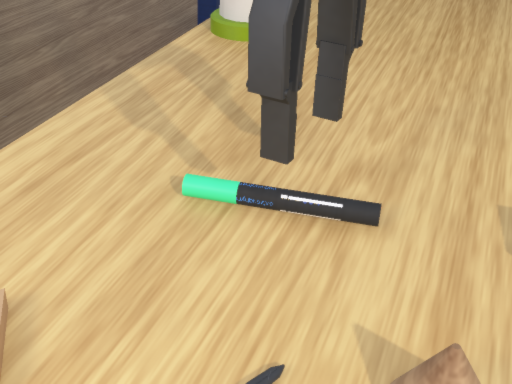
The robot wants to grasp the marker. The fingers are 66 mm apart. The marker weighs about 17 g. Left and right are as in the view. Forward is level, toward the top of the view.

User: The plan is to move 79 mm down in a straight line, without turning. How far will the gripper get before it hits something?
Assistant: About 62 mm
